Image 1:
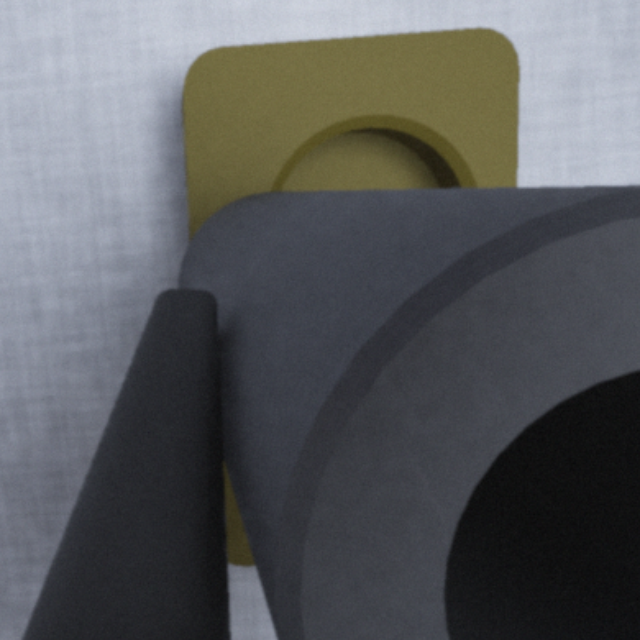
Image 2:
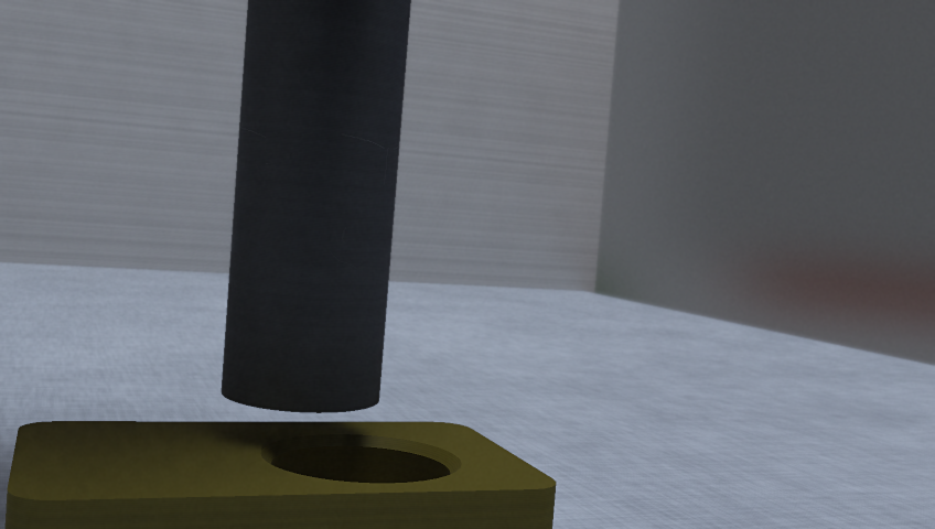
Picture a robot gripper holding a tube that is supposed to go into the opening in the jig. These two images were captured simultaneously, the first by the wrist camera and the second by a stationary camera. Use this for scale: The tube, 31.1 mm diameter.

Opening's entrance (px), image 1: (372, 228)
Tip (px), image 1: (272, 288)
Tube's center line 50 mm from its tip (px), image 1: (333, 334)
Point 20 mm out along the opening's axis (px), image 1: (401, 233)
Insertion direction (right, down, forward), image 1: [0.02, -0.21, 0.98]
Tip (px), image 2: (301, 395)
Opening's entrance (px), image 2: (362, 456)
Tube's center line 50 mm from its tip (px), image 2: (319, 143)
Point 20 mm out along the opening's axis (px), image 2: (369, 350)
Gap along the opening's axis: 8 mm
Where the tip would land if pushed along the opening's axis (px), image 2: (298, 434)
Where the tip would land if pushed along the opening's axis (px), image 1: (267, 284)

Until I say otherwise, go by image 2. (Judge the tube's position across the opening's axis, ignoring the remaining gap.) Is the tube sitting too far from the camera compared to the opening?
Yes

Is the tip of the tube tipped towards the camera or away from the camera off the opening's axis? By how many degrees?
Away, 1°

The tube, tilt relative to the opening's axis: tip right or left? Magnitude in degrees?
0°

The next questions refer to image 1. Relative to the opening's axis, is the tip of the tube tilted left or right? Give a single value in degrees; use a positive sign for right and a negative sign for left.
-1
